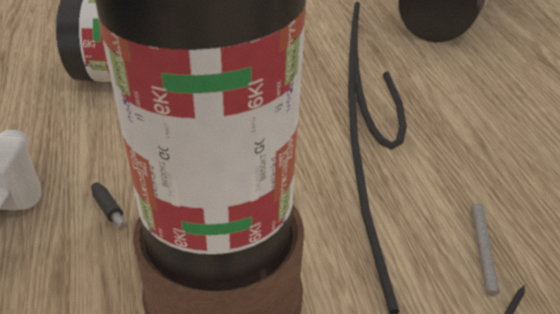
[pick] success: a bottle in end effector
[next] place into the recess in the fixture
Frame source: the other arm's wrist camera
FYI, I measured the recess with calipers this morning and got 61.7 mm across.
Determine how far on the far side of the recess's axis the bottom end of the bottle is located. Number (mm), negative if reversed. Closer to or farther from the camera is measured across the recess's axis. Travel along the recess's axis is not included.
0
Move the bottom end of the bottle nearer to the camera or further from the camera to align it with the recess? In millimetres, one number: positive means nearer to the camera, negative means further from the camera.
0
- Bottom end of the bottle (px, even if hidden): (217,229)
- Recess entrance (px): (218,230)
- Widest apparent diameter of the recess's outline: 149 px
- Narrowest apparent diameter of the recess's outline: 105 px
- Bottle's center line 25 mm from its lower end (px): (214,182)
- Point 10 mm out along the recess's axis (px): (217,212)
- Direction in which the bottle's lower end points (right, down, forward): [0.05, 0.66, 0.75]
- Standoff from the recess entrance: 1 mm
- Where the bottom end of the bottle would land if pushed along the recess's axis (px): (217,230)
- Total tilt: 0 degrees
